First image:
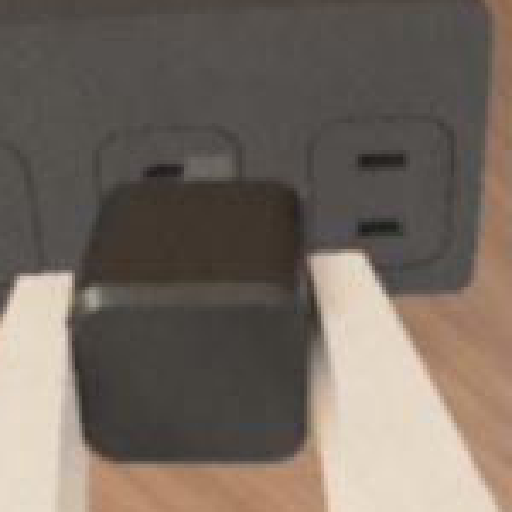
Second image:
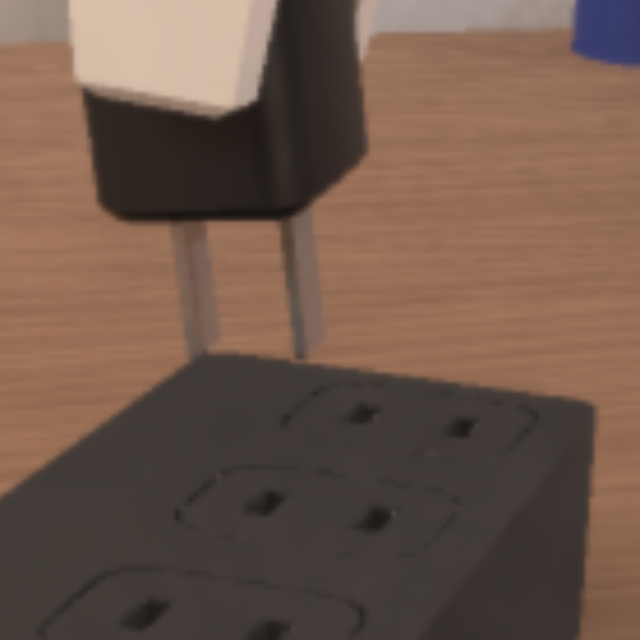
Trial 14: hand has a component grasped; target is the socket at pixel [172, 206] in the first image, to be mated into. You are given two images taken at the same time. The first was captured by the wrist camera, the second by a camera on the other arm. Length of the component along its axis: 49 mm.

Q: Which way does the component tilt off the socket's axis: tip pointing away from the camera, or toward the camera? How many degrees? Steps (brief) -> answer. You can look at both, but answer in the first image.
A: Tip at (211, 200)
30 mm back along its center line: (199, 302)
If it were straight, that would be at (216, 326)
The difference has a component of 22.5 px toward the camera
At about 6.35 px/mm, that's 22.5 / 6.35 = 3.5 mm
Its back end leans asin(3.5 / 30) = 7° that way, so its tip points away from the camera
=> away, 7 degrees

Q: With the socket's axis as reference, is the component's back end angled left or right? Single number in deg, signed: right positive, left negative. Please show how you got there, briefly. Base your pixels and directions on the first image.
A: Tip at (211, 200)
30 mm back along its center line: (199, 302)
If it were straight, that would be at (216, 326)
The difference has a component of 17.0 px left
At about 7.99 px/mm, that's 17.0 / 7.99 = 2.1 mm
Its back end leans asin(2.1 / 30) = 4° that way, so its tip points right
=> -4

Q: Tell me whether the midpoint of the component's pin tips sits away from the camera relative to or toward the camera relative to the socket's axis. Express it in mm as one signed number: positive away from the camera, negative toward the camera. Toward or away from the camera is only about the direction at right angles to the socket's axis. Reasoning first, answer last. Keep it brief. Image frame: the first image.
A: The first image: tip at (211, 200), socket at (172, 206)
The second image: tip at (257, 350), socket at (320, 509)
Let g be the gap along the axis, d the offset away from the first image's camera, and s the offset to the right in the first image
s ≈ 6.0 mm
In the first image it looks -1.0 mm out along the axis: 0.53 g + 0.85 d - 0.02 s = -1.0
In the second image it looks 17.5 mm out along the axis: 0.93 g - 0.13 d + 0.33 s = 17.5
Solving: g = 15.2 mm, d = -10.5 mm
=> -10.5
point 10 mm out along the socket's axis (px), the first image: (171, 240)
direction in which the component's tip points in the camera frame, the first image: [0.13, -0.53, 0.84]
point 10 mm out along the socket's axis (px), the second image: (322, 423)
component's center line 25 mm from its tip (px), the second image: (230, 130)
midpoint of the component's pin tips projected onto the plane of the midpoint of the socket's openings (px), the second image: (254, 477)
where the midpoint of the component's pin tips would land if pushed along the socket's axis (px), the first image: (209, 149)
